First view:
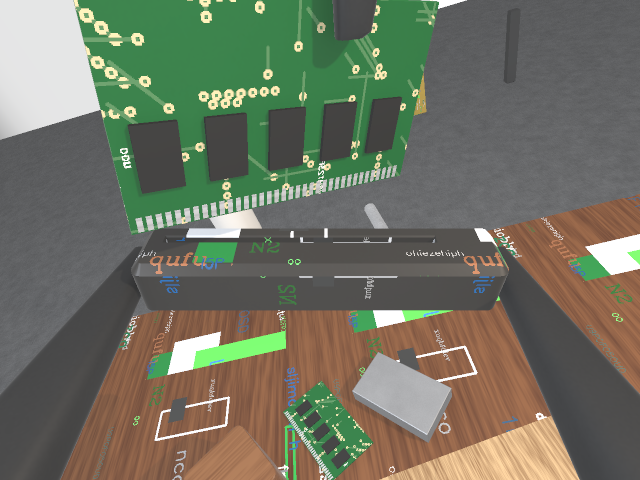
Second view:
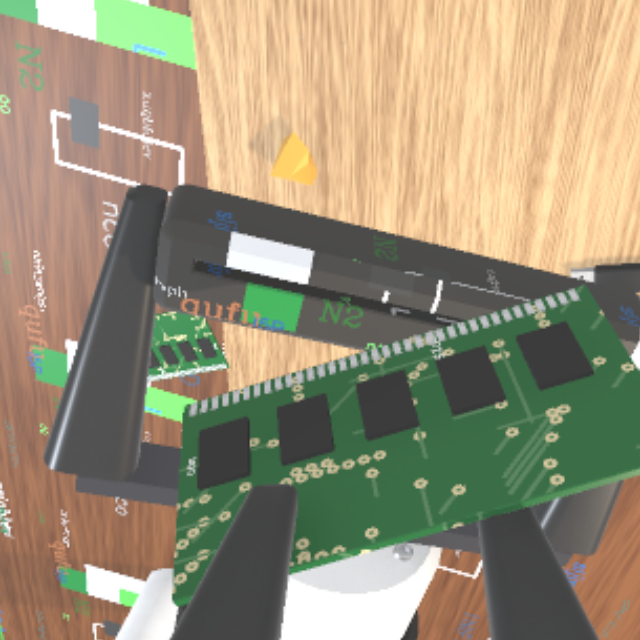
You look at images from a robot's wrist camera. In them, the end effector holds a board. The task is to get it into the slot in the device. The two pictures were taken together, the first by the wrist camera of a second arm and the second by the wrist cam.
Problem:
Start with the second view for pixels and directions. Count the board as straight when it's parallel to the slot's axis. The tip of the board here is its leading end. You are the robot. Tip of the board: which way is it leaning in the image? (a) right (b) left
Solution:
b
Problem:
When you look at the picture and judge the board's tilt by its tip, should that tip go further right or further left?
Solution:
The tip should go further right.
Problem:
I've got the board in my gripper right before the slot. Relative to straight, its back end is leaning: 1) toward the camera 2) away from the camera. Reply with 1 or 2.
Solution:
1
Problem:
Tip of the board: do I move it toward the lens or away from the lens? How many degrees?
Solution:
Toward the lens, 2°
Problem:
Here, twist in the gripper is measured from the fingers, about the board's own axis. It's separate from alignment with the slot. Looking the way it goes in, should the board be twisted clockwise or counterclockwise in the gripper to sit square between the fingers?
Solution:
It should be twisted clockwise in the gripper.
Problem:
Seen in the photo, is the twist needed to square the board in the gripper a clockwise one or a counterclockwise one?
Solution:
It's a clockwise twist.
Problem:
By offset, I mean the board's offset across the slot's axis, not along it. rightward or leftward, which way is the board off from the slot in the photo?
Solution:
leftward
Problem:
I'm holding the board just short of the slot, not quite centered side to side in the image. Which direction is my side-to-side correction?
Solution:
Rightward.
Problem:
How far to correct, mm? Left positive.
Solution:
-2.8 mm
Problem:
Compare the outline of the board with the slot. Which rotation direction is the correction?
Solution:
Clockwise
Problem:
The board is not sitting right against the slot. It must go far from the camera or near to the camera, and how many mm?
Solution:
Far from the camera, by 1.0 mm.
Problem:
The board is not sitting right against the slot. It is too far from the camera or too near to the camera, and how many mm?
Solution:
Too near to the camera, by 1.0 mm.
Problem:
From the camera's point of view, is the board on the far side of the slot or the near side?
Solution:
The near side
